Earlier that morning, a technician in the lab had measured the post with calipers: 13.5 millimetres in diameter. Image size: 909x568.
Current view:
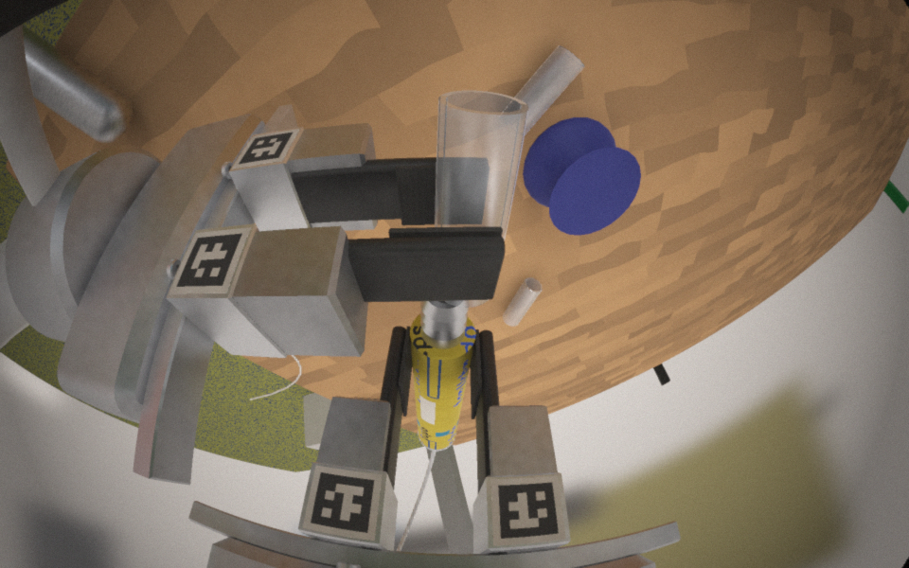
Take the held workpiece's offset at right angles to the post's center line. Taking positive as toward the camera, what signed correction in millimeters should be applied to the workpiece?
+3 mm

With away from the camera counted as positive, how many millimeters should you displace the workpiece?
-3 mm

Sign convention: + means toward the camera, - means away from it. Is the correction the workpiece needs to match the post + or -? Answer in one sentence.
The correction is +.

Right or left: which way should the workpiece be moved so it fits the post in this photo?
left
